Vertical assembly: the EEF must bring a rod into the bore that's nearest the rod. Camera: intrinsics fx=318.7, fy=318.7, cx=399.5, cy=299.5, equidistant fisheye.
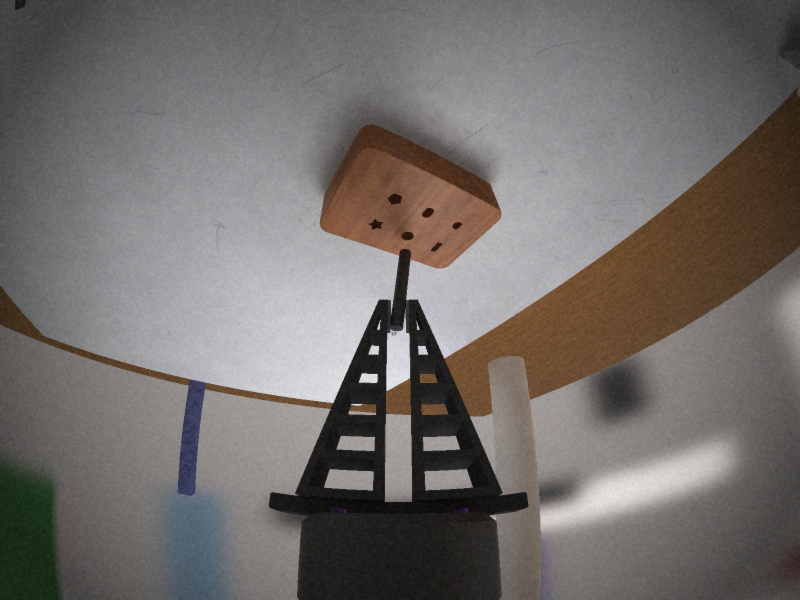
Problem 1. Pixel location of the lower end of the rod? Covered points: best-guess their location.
x=405, y=252
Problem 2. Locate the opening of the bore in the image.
x=407, y=236
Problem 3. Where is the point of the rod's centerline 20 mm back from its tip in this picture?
x=401, y=282
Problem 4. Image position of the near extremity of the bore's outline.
x=407, y=232
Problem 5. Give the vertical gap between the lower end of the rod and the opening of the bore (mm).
8.2 mm
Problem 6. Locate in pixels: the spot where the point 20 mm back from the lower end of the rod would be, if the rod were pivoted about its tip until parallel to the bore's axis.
x=407, y=282
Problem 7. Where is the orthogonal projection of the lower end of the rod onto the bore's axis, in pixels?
x=408, y=247
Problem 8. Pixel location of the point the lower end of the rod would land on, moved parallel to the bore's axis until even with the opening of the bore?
x=404, y=241
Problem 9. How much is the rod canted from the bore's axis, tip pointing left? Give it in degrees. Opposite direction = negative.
-9
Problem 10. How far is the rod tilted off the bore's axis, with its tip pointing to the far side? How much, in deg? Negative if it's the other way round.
0
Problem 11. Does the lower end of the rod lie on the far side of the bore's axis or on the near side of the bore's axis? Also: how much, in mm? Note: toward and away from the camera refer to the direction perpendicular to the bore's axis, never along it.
Far side, 4.4 mm
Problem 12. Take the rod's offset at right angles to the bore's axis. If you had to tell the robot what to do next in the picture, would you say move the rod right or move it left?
I'd say move it right.
